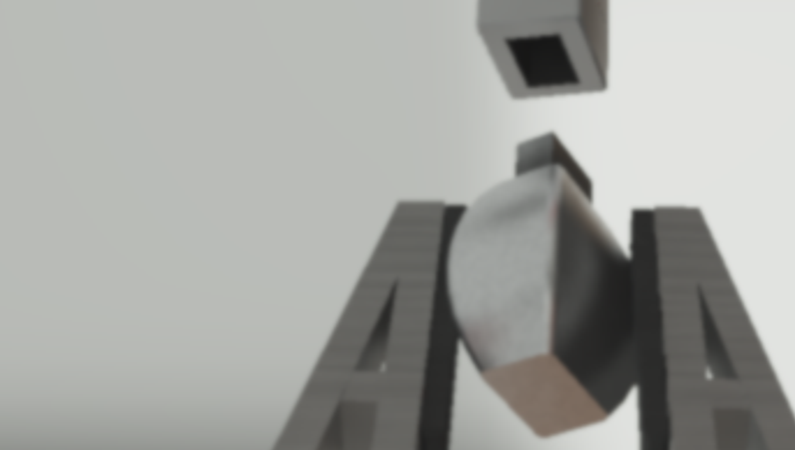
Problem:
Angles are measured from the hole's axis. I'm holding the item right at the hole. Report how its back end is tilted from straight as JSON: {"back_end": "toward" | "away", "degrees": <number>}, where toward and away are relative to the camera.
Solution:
{"back_end": "toward", "degrees": 14}
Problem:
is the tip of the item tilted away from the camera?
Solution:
yes
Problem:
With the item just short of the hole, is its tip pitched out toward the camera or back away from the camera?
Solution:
Back away from the camera
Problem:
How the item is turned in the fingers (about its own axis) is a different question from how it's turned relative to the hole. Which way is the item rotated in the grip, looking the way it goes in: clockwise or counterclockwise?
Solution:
counterclockwise
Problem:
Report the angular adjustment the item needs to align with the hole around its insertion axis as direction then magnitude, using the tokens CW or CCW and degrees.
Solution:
CW 17
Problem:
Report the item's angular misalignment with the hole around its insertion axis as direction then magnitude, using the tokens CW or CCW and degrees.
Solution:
CCW 17
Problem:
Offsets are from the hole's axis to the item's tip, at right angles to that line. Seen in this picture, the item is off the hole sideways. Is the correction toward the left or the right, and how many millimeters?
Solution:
Toward the left, 2 mm
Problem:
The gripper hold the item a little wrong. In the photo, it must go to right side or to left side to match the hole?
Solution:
Left side
